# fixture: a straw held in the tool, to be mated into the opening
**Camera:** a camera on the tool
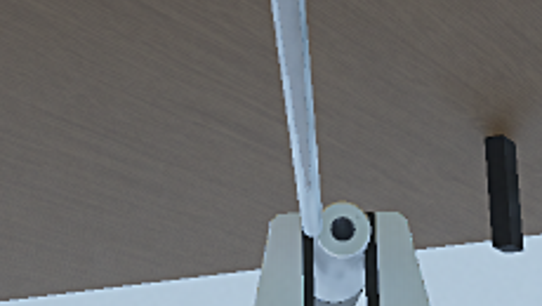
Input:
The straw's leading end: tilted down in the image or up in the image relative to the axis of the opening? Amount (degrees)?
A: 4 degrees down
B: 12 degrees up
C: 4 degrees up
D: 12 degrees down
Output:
A
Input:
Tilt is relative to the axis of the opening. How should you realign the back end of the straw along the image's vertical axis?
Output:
Tilt it down
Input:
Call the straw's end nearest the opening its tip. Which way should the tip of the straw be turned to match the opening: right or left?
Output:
Left
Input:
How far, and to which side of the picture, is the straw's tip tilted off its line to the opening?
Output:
3° to the right
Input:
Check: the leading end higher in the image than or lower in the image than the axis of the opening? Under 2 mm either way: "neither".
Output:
neither
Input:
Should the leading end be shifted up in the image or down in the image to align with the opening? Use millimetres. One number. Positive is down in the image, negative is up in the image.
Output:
0.2
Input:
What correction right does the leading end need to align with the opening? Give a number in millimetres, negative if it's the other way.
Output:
6.0
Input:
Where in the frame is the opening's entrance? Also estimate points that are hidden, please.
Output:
(342, 229)
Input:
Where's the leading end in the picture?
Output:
(312, 226)
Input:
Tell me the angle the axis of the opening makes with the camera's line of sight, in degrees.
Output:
9 degrees
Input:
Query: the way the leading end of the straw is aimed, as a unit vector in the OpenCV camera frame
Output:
[0.05, 0.39, 0.92]
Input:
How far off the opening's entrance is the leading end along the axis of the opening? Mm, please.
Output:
Unclear from nearly end-on: about 0 to 6 mm. A side view would help.
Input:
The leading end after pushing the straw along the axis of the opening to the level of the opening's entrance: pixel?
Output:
(312, 227)
